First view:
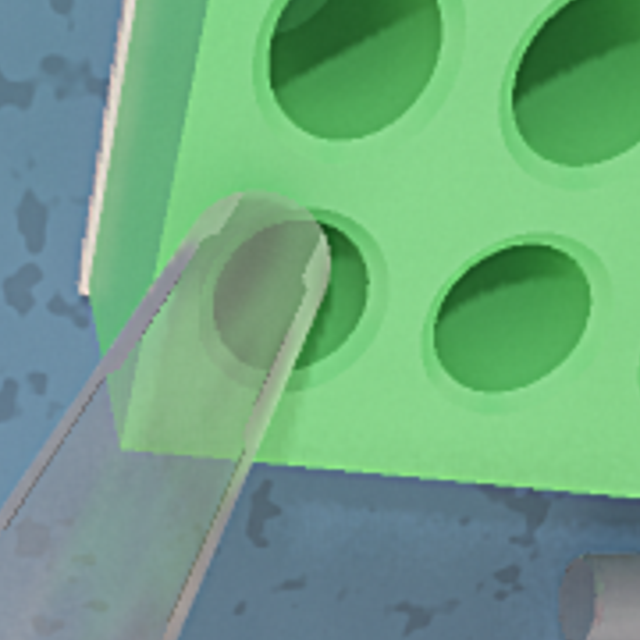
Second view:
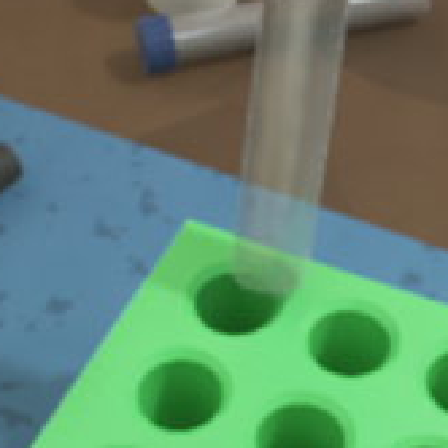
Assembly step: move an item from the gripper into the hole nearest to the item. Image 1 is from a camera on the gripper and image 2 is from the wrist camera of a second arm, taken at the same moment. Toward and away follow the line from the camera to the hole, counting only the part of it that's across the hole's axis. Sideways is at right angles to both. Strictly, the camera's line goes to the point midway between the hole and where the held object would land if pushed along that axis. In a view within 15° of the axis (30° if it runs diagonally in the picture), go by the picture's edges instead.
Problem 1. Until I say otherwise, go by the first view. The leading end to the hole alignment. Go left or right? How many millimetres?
1.9 mm right
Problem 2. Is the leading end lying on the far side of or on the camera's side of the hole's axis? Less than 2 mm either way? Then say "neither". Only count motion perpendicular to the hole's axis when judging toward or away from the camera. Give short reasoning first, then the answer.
The first view: leading end at (255,264), hole at (293,304)
The second view: leading end at (268,277), hole at (235,297)
Let g be the gap along the axis, d the offset away from the first view's camera, and s the offset to the right in the first view
s ≈ -1.9 mm
In the first view it looks -6.1 mm out along the axis: 0.42 g + 0.91 d + 0.01 s = -6.1
In the second view it looks 4.3 mm out along the axis: 0.64 g - 0.14 d - 0.76 s = 4.3
Solving: g = 2.7 mm, d = -7.9 mm
Answer: camera's side
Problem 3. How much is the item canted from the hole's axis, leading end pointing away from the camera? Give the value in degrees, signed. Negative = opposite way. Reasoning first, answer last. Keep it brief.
Leading end at (255,264)
50 mm back along its center line: (152,453)
If it were straight, that would be at (349,471)
The difference has a component of 88.5 px towards the camera
At about 9.86 px/mm, that's 88.5 / 9.86 = 9.0 mm
Its rear end leans asin(9.0 / 50) = 10° that way, so its leading end points away from the camera
Answer: 10
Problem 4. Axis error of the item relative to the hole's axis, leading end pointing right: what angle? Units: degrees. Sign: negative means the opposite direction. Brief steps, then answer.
Leading end at (255,264)
50 mm back along its center line: (152,453)
If it were straight, that would be at (349,471)
The difference has a component of 169.3 px left
At about 11.68 px/mm, that's 169.3 / 11.68 = 14.5 mm
Its rear end leans asin(14.5 / 50) = 17° that way, so its leading end points right
Answer: 17
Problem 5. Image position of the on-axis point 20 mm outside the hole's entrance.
(327,376)
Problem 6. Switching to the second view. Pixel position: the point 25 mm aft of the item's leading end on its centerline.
(281,175)
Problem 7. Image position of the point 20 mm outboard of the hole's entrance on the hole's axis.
(233,236)
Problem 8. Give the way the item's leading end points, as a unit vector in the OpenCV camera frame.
[-0.13, 0.89, 0.44]
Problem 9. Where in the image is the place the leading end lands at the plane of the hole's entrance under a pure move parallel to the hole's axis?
(267,285)
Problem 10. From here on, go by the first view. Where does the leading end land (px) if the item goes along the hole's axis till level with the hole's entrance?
(251,255)
